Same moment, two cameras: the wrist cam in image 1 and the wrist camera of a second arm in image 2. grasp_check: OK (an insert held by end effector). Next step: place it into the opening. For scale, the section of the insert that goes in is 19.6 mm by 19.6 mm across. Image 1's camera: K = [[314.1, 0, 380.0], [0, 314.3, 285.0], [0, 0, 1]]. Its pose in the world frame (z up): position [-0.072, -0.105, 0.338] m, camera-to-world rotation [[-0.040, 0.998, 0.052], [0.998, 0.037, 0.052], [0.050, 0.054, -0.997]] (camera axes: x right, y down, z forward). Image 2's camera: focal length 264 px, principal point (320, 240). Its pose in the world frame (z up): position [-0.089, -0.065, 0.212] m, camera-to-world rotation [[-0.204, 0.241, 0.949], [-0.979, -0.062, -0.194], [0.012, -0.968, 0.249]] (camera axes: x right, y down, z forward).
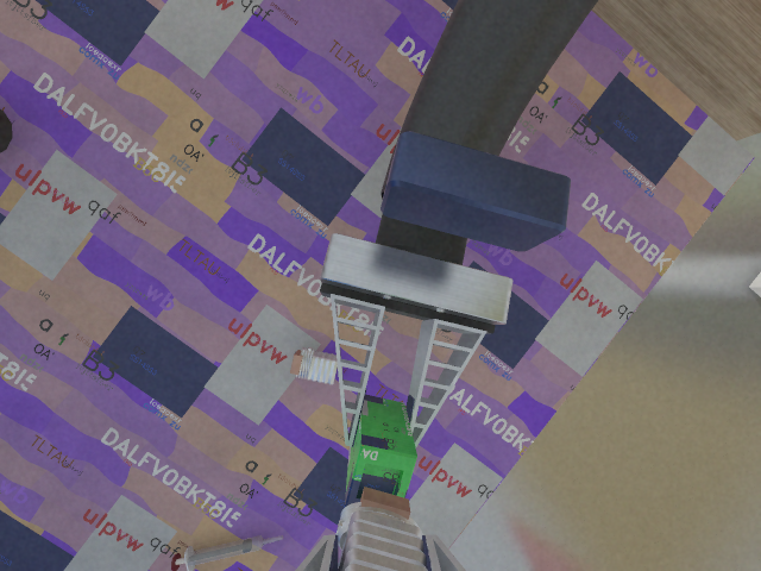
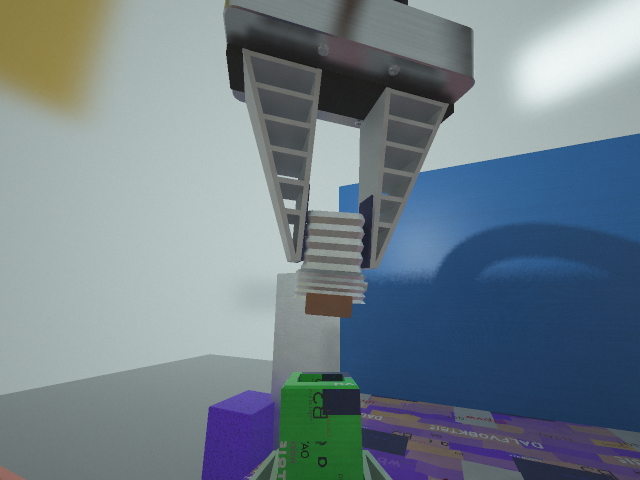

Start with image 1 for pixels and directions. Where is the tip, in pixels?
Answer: (380, 514)
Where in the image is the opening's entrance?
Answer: (379, 484)
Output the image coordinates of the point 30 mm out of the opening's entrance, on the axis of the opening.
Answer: (383, 538)
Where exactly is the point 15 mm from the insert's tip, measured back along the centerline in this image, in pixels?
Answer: (380, 541)
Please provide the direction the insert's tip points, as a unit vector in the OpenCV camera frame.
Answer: [0.00, 0.04, 1.00]
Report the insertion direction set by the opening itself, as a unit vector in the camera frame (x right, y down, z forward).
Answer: [-0.05, -0.13, 0.99]
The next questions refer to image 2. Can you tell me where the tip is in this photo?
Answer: (327, 314)
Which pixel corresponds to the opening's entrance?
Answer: (321, 377)
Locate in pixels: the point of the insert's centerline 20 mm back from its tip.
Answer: (331, 270)
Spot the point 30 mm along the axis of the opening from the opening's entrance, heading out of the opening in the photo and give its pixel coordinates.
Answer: (320, 309)
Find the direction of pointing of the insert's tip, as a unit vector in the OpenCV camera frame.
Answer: [-0.08, 0.98, -0.17]
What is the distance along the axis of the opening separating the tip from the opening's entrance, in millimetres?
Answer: 27
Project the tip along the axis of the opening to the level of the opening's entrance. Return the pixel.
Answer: (328, 380)
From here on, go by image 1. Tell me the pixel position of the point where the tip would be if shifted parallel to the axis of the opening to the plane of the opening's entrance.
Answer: (377, 469)
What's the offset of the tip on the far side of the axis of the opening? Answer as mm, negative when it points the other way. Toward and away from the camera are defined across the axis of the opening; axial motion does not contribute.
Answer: -9
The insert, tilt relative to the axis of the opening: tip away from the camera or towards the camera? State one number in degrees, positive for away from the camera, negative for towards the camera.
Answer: 10
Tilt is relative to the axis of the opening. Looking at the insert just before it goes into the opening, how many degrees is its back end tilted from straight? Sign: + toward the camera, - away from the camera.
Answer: +10°
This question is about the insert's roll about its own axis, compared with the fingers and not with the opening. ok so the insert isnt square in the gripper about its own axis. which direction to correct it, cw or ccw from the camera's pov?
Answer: ccw
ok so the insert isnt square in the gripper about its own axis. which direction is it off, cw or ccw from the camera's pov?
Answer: cw
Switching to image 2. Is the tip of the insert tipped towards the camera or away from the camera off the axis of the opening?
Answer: Away
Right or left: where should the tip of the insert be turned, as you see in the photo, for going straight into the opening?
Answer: right
